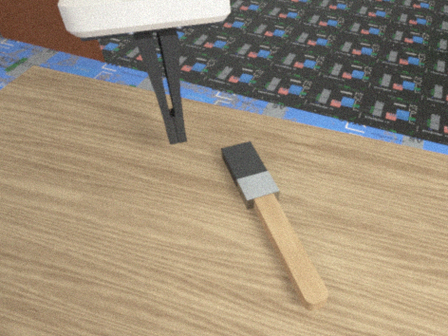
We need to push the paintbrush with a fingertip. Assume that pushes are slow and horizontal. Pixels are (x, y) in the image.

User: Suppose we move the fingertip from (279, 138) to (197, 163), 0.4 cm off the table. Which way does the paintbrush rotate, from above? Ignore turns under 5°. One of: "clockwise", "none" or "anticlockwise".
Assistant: anticlockwise
